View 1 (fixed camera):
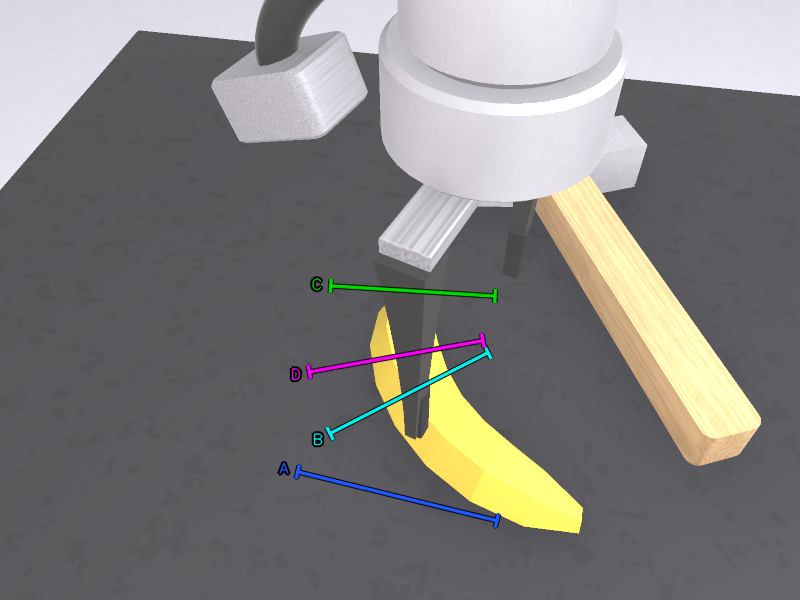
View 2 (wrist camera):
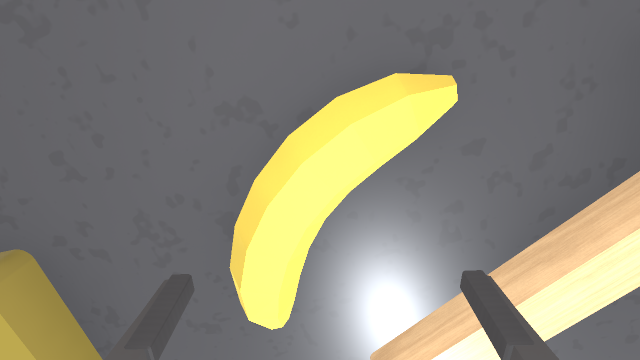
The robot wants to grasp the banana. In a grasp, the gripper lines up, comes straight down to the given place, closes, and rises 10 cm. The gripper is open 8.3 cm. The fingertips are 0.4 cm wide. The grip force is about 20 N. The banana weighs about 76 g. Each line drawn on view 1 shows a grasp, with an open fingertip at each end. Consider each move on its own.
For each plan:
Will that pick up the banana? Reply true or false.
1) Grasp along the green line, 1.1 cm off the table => false
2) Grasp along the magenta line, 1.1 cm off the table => true
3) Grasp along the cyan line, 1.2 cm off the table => true
